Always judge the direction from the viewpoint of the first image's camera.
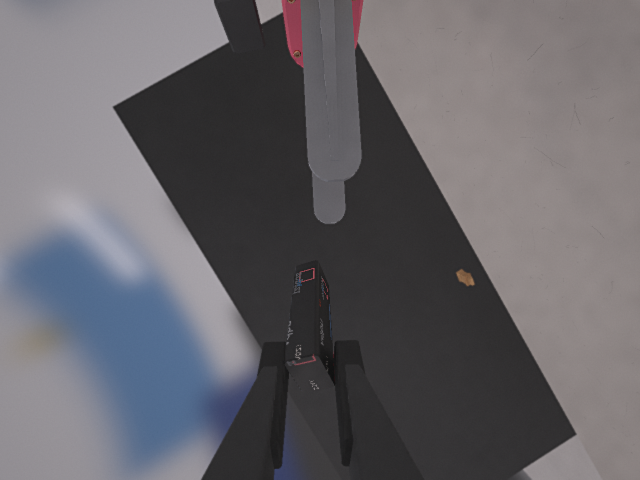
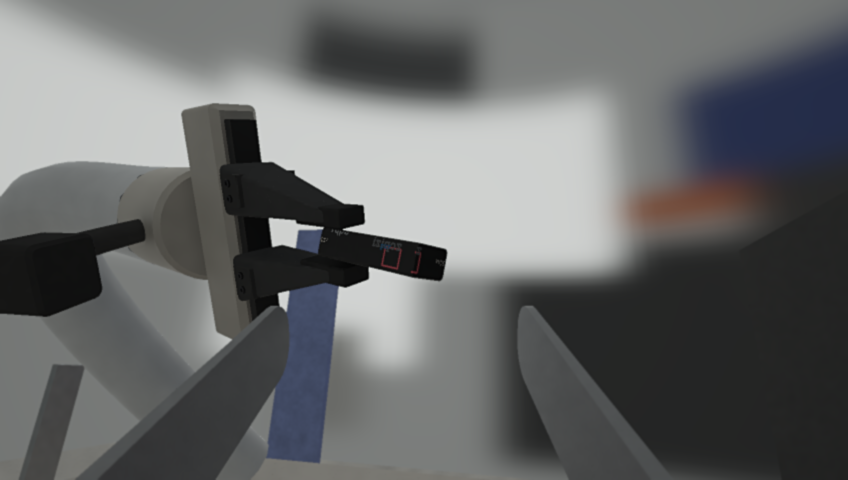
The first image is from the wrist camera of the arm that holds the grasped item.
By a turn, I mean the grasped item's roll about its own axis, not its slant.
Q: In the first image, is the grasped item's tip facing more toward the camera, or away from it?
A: Away

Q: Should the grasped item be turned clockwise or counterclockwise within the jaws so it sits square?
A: Clockwise

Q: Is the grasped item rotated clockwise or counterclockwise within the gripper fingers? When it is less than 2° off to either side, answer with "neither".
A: Counterclockwise
